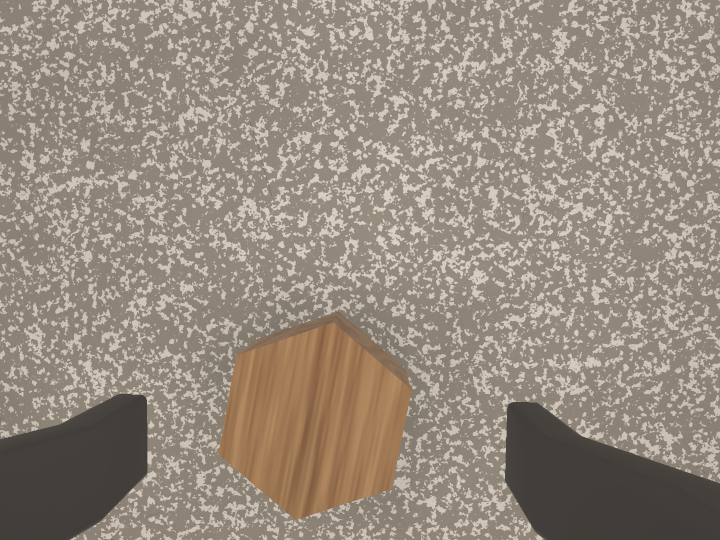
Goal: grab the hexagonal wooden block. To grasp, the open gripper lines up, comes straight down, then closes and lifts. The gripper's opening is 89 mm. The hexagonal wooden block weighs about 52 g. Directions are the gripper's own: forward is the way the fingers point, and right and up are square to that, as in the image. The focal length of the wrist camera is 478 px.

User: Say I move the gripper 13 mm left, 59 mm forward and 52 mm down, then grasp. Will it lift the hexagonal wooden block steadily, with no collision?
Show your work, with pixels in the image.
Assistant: Open fingertips: (187, 507) and (422, 513)
Their height above the table: 11 mm
Way in: clear.
The fingers overlap it by 16 mm from their tips.
They only catch its edge, so the first finger pushes it aside.
Answer: No

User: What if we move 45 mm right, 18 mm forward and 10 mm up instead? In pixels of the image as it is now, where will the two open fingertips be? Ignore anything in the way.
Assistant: (334, 380) and (650, 386)

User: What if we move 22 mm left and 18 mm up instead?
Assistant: (60, 362) and (420, 369)
